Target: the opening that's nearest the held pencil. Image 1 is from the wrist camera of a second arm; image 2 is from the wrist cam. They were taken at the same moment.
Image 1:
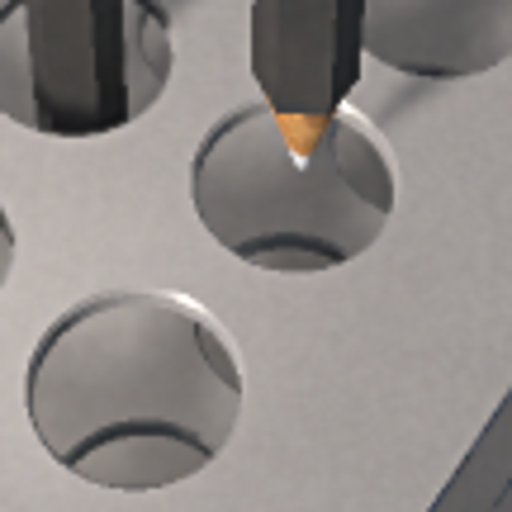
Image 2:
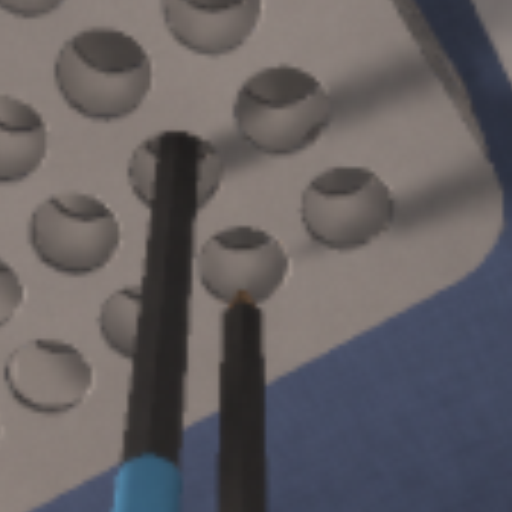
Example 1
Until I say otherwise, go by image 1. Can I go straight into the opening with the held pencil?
Yes. It's lined up and straight, so guide it straight in.
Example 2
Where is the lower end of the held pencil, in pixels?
(301, 163)
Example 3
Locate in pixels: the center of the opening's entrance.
(295, 179)
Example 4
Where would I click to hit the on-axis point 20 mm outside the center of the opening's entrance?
(301, 30)
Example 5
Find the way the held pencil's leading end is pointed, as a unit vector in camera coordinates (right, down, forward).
[0.01, 0.64, 0.77]
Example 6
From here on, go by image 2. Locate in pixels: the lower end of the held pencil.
(242, 287)
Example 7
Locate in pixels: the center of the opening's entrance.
(244, 267)
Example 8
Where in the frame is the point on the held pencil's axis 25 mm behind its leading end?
(242, 361)
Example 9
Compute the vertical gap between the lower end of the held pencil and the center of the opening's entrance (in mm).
4.7
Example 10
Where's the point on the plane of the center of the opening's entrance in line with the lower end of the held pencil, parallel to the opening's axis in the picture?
(242, 274)
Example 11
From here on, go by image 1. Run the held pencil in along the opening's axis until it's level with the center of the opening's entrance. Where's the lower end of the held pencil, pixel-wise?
(300, 196)
